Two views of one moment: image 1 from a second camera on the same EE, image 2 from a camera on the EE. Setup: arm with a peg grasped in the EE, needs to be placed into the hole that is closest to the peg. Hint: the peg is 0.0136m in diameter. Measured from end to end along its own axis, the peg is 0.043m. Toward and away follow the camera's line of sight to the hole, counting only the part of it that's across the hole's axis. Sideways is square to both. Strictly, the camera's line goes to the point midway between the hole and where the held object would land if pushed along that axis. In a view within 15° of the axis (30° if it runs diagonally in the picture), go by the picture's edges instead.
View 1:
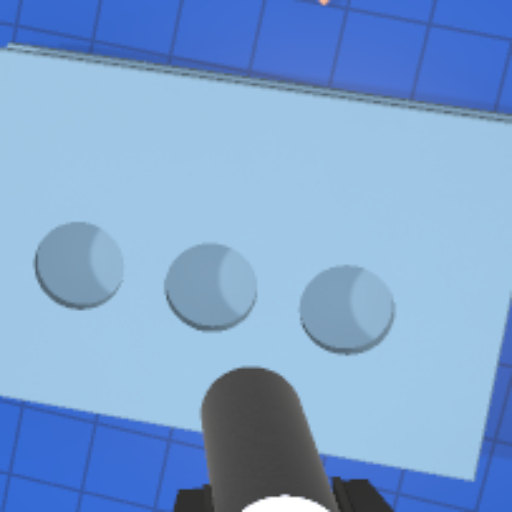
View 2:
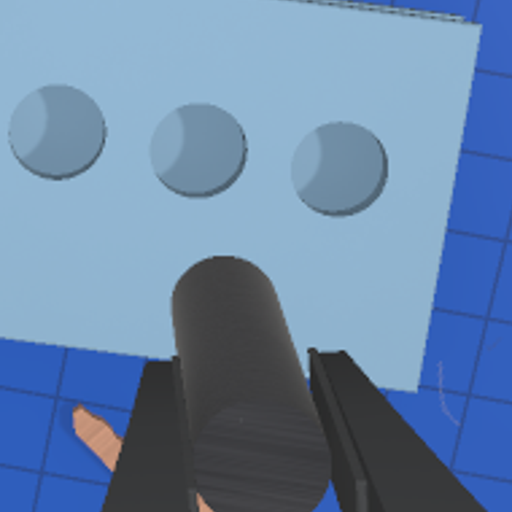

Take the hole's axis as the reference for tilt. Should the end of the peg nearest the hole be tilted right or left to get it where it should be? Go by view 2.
left
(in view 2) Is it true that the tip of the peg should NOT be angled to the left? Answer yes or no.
no
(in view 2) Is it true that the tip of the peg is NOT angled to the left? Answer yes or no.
yes
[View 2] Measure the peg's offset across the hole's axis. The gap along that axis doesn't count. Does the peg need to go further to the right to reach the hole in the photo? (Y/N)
Y
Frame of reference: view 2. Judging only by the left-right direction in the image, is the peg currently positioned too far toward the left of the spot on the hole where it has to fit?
Yes
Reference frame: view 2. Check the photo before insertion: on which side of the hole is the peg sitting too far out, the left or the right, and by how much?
The left, 7 mm
